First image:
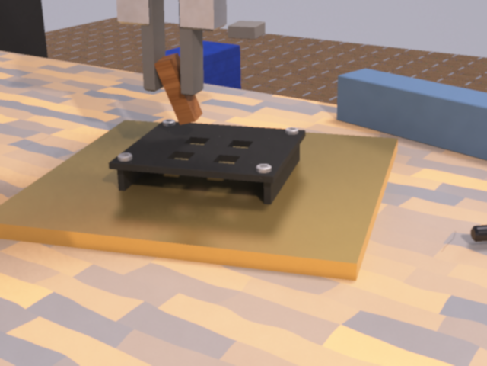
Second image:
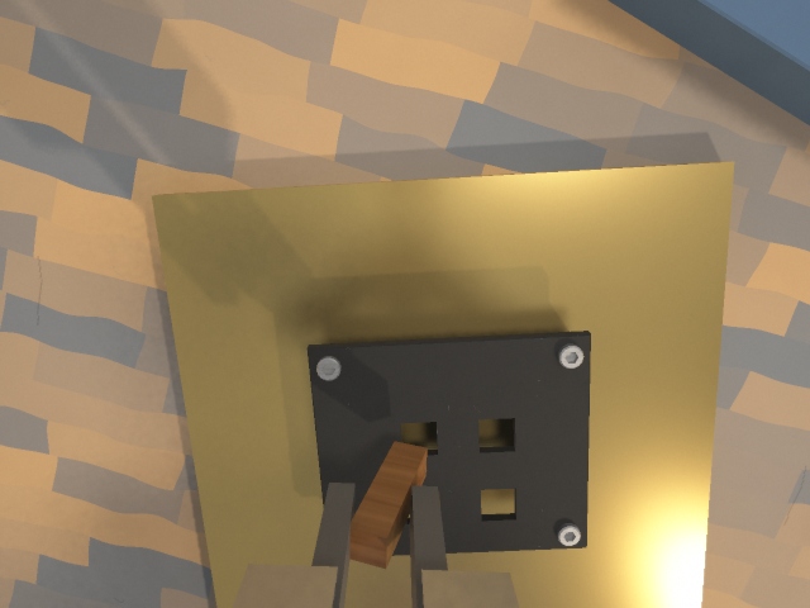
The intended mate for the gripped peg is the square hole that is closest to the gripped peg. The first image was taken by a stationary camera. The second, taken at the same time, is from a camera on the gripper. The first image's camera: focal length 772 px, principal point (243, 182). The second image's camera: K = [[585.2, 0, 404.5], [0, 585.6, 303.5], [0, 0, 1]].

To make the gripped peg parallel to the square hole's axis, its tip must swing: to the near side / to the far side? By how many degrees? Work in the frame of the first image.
near side, 2°
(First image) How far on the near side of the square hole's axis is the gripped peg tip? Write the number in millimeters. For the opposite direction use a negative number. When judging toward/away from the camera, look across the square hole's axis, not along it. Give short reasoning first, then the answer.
The first image: tip at (191, 119), square hole at (197, 140)
The second image: tip at (410, 458), square hole at (419, 439)
Let g be the gap along the axis, d the offset away from the first image's camera, and s the offset to the right in the first image
s ≈ -2.2 mm
In the first image it looks 10.2 mm out along the axis: 0.95 g + 0.31 d = 10.2
In the second image it looks 4.7 mm out along the axis: 0.45 g - 0.82 d - 0.34 s = 4.7
Solving: g = 10.4 mm, d = 0.9 mm
Answer: -0.9
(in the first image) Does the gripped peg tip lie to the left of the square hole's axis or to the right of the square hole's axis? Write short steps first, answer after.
Tip at (191, 119), square hole at (197, 140)
Gap along the axis ≈ 10.4 mm
Pushed straight in, it lands at (192, 140)
Its miss has a component of 4.7 px left
Scale that way ≈ 2.13 px/mm
Offset = 4.7 / 2.13 = 2.2 mm
Answer: left
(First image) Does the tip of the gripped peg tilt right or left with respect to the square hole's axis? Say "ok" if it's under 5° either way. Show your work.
Tip at (191, 119)
30 mm back along its center line: (166, 60)
If it were straight, that would be at (188, 55)
The difference has a component of 22.0 px left
At about 2.23 px/mm, that's 22.0 / 2.23 = 9.9 mm
Its rear end leans asin(9.9 / 30) = 19° that way, so its tip points right
Answer: right
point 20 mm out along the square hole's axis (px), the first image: (195, 99)
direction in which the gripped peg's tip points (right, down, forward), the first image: [0.35, 0.85, 0.39]
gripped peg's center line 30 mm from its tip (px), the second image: (368, 545)
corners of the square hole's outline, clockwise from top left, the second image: (400, 423), (436, 421), (438, 454), (402, 456)
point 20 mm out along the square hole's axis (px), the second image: (420, 478)
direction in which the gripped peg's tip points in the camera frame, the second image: [0.30, -0.38, 0.87]
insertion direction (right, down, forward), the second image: [0.01, -0.24, 0.97]
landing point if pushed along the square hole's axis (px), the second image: (410, 439)
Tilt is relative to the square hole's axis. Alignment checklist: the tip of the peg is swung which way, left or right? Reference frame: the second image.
right
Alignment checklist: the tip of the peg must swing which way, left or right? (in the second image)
left
